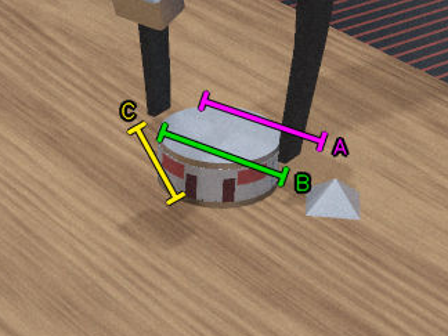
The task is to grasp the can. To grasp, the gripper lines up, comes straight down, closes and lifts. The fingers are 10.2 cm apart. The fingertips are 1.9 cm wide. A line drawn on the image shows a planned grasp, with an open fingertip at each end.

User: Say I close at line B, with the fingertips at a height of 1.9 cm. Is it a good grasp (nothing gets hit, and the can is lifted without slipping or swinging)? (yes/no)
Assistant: yes
